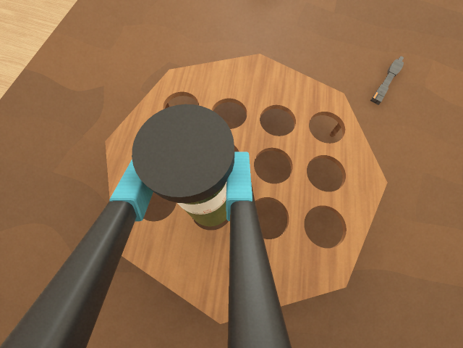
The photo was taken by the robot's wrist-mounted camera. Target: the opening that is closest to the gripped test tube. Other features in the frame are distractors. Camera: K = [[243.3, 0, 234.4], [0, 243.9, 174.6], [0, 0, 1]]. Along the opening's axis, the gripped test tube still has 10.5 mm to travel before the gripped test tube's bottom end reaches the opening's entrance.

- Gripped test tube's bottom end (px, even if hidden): (210, 205)
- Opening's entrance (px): (211, 209)
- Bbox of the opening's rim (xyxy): [190, 188, 232, 230]
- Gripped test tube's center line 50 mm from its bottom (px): (199, 181)
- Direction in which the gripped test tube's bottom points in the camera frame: [0.01, 0.34, 0.94]
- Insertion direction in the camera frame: [-0.02, 0.34, 0.94]
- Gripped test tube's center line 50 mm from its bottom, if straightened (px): (203, 180)
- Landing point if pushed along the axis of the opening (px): (211, 208)
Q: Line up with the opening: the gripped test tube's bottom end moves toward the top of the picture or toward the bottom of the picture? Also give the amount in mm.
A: 0 mm
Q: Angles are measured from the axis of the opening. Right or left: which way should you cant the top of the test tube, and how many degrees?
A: Right, 2.2 degrees
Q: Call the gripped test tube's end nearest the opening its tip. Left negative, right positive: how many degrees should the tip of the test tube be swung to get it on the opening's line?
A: -2.2°
